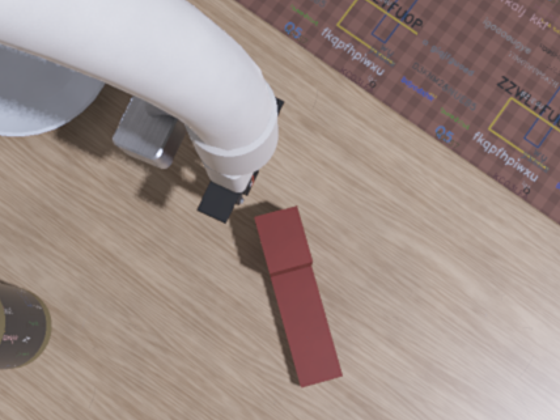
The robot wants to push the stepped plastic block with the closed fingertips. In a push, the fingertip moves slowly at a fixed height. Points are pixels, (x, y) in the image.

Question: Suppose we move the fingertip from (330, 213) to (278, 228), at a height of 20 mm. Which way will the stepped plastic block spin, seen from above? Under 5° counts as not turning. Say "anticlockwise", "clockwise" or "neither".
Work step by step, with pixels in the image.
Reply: In the image, it goes mostly left.
The center of mass is at (292, 276).
The push's line passes above the center of mass.
Pushing left, above the center of mass, turns it counterclockwise.
Answer: anticlockwise
